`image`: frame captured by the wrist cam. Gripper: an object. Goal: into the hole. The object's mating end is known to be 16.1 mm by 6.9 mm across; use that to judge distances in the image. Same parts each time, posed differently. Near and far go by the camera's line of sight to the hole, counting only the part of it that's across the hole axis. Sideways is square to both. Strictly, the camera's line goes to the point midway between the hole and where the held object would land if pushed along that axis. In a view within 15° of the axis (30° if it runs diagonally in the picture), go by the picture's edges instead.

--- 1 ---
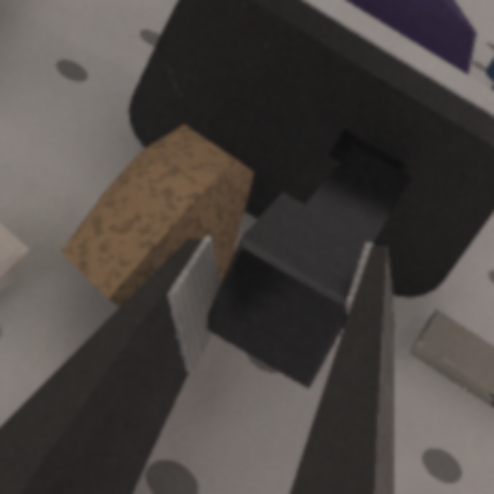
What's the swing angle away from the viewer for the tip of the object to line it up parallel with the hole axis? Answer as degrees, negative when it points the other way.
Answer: -1
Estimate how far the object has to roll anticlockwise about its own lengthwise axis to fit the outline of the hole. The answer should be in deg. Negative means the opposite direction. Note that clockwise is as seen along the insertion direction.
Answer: -4
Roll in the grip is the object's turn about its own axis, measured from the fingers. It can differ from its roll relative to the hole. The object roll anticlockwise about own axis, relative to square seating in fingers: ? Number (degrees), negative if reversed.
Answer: -29
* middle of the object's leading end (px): (377,172)
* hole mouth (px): (367,160)
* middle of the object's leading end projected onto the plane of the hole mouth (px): (381,163)

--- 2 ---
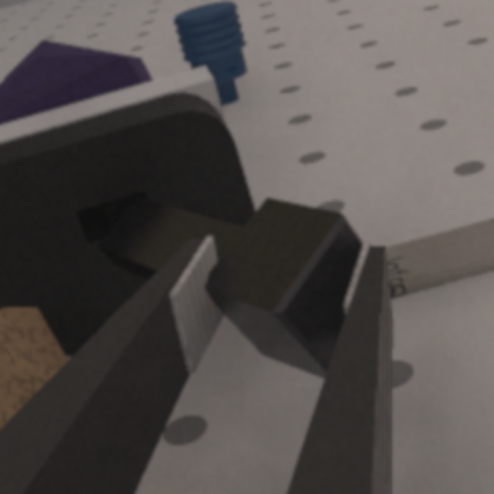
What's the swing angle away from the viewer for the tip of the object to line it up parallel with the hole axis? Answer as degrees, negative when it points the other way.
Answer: -7
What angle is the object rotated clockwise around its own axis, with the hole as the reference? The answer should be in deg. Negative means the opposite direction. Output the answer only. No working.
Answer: -21
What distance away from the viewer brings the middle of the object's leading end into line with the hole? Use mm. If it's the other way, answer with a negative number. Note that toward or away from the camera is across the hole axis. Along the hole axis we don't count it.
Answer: 0.4
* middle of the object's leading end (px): (126,231)
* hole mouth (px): (115,217)
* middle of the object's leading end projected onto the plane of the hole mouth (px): (124,215)

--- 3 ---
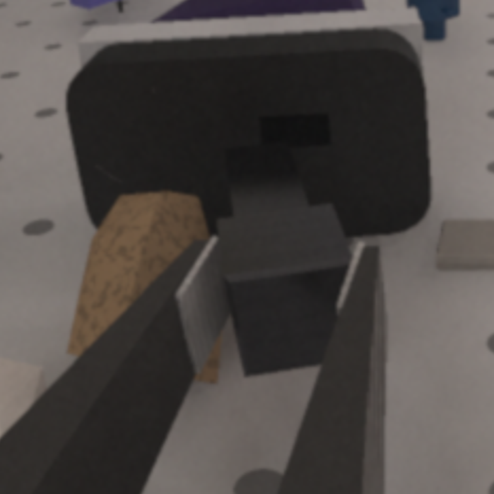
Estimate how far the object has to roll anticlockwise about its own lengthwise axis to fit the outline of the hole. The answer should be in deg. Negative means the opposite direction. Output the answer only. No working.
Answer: 0
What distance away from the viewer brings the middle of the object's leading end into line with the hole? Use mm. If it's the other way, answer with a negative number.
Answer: -4.2
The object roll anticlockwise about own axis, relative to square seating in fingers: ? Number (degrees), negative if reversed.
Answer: -1
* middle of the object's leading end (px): (258,157)
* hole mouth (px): (295,131)
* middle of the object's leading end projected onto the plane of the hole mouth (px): (262,139)

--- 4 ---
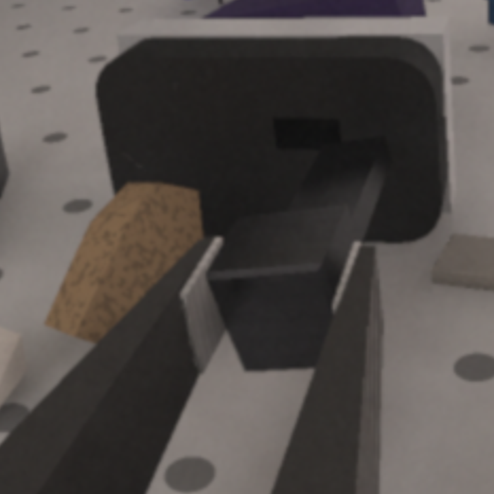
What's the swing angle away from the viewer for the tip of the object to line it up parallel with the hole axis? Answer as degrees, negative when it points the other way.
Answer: 1
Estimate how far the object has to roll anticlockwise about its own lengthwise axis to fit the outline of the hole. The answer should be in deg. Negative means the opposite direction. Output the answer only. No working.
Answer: -10
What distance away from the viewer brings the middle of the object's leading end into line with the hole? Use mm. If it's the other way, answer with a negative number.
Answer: 8.3
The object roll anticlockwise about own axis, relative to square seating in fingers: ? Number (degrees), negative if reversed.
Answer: 10
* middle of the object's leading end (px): (357,152)
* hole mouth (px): (307,134)
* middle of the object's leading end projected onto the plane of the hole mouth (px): (365,133)

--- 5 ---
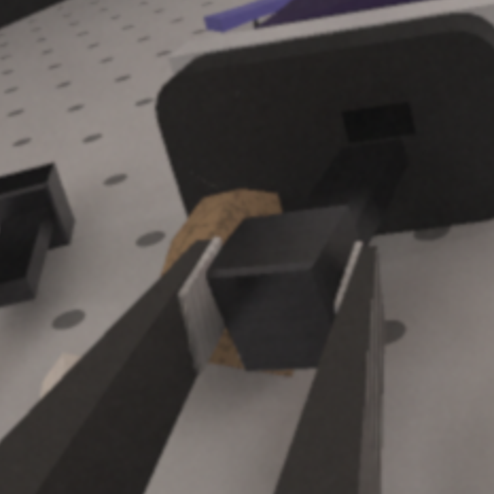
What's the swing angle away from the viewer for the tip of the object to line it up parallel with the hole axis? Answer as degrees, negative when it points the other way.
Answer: 3
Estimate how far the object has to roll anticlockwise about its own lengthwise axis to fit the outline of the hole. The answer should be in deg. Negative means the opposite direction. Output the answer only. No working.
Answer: -3
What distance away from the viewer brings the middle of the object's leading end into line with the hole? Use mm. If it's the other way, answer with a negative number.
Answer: -3.3
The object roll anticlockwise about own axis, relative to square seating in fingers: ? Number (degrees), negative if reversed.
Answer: 12
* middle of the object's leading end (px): (375,155)
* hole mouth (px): (378,122)
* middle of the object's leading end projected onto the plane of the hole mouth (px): (382,136)

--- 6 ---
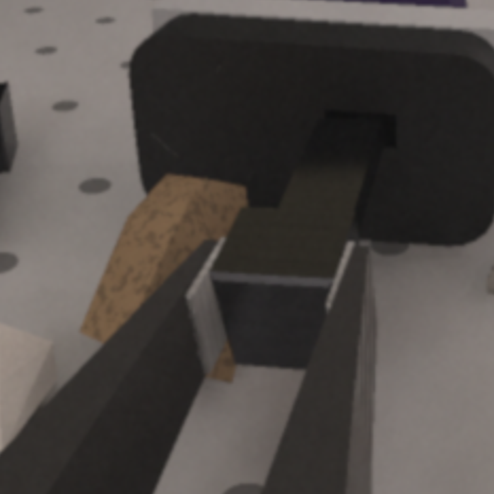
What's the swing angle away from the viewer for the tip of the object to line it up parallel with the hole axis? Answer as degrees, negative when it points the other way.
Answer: 5
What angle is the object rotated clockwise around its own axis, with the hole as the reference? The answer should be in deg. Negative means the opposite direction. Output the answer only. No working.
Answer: -4
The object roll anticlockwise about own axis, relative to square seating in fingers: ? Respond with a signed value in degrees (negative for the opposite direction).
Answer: 0
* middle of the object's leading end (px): (351,131)
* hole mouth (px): (360,128)
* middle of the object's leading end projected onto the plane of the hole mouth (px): (353,127)

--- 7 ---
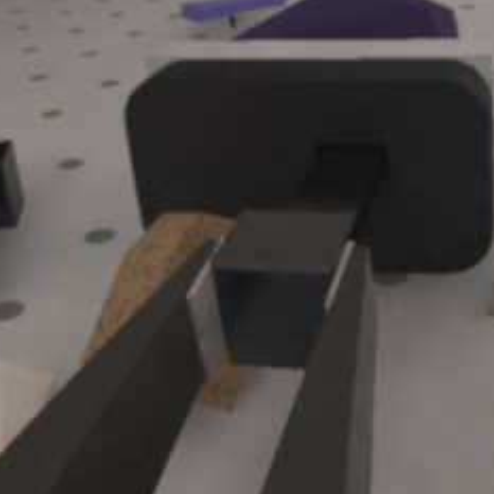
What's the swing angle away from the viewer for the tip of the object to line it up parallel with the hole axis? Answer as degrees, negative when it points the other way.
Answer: 0
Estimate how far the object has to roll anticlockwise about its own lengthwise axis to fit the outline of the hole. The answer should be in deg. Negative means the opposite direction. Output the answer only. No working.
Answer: 0
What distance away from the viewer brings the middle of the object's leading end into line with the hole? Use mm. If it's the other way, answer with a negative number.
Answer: -0.2
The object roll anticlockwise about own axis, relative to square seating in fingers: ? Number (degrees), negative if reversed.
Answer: 0
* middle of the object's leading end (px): (351,164)
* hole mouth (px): (352,160)
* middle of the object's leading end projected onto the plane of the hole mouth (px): (352,161)

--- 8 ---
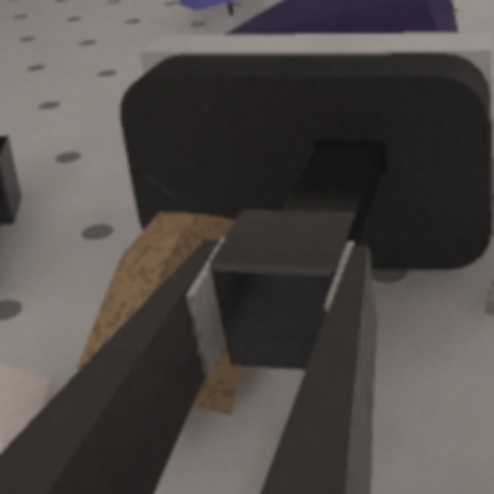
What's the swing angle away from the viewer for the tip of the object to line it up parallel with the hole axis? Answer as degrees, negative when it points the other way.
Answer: 0
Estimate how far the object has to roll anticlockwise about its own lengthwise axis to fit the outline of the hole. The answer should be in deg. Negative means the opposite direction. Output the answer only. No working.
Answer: 0
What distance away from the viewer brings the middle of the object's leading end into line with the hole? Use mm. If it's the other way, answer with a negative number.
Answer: 0.0
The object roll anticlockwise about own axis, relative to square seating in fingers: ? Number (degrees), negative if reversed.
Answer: 0
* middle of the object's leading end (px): (349,158)
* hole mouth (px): (350,157)
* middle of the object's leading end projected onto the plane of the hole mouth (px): (350,157)
